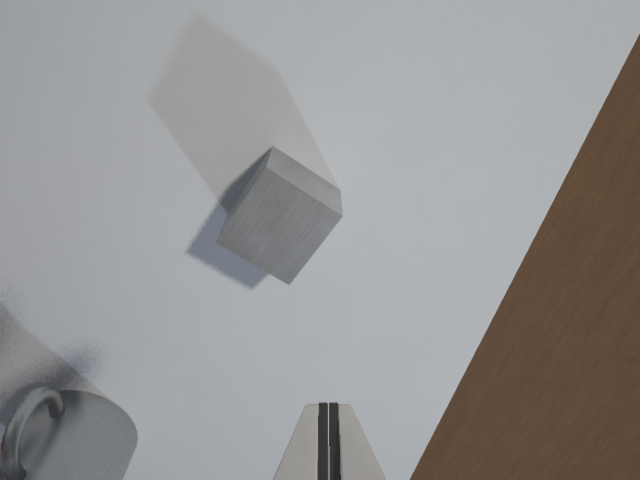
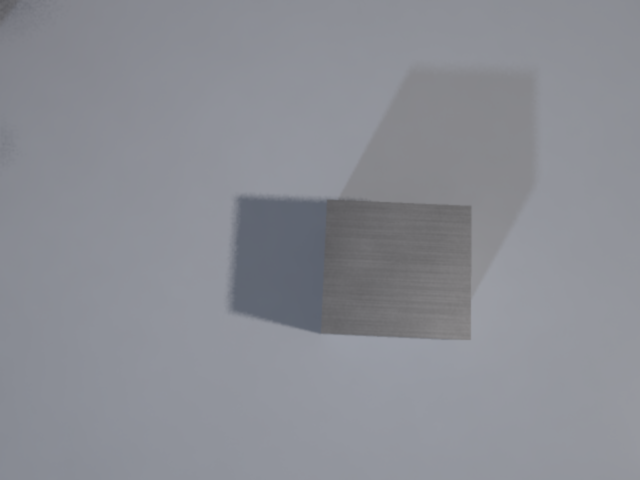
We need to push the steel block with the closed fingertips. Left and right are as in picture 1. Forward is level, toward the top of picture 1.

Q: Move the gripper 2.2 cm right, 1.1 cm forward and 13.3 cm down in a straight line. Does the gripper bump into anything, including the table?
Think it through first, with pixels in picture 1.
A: Path of the gripper's tip: (328, 415) to (377, 162)
Height above the table: 20.8 cm to 7.5 cm
Nothing is in the way.
Answer: No
